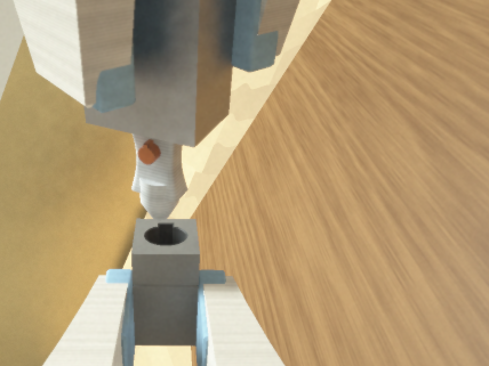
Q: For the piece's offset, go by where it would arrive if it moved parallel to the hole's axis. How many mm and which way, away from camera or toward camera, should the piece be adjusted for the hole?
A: 2.2 mm away from the camera.
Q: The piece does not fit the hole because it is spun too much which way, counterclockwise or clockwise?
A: clockwise
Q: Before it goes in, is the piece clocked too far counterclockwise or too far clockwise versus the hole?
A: clockwise
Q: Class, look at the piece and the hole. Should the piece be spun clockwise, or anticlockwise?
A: anticlockwise
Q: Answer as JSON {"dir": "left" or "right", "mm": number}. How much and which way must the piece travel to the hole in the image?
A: {"dir": "right", "mm": 1.2}
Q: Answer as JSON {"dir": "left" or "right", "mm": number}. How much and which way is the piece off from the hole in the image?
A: {"dir": "left", "mm": 1.2}
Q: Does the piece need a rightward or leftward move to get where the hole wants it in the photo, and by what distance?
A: Rightward, 1.2 mm
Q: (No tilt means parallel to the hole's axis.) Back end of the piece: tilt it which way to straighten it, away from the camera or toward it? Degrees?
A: Away from the camera, 10°
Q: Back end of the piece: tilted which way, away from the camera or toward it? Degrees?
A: Toward the camera, 10°
